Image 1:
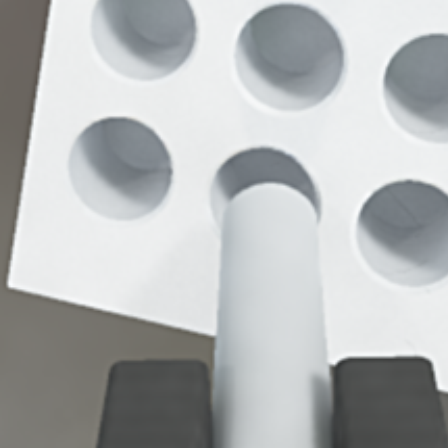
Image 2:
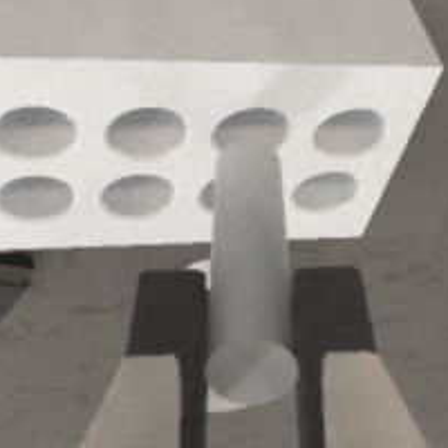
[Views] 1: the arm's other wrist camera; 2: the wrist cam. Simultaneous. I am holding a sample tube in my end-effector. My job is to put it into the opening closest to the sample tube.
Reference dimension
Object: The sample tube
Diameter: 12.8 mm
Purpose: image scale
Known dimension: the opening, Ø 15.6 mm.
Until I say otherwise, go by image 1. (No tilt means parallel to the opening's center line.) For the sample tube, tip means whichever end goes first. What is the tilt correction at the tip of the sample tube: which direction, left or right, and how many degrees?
Right, 10°
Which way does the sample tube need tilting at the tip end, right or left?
Right
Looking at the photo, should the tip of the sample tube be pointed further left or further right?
It should be pointed further right.
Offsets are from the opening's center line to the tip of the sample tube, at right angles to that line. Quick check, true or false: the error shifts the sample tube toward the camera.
True
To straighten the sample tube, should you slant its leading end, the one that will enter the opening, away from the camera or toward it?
away
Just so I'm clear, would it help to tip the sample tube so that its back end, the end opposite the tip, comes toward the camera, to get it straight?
Yes
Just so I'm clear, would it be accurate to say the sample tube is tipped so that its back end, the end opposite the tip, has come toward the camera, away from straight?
No
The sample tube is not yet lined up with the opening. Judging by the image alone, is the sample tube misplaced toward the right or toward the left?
Toward the right
